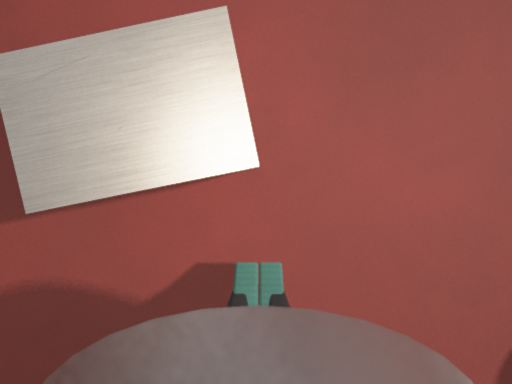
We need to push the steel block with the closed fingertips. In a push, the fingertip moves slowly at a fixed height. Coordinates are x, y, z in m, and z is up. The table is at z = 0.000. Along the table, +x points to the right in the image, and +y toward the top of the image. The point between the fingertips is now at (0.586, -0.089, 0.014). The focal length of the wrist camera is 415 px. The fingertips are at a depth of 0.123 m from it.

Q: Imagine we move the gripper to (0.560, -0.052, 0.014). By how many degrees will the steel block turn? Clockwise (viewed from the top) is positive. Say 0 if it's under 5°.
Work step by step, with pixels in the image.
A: The push goes from (258, 280) to (166, 154).
In the image, it goes mostly up.
The center of mass is at (141, 118).
The push's line passes through the center of mass.
Pushing up, through the center of mass, slides it with almost no turn.
Answer: 0

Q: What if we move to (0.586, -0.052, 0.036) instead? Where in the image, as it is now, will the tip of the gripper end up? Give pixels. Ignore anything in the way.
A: (258, 152)
